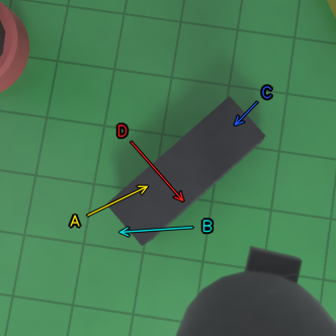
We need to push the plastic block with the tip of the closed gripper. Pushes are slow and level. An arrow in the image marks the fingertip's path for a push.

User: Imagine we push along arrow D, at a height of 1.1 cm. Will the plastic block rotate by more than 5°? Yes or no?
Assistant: Yes
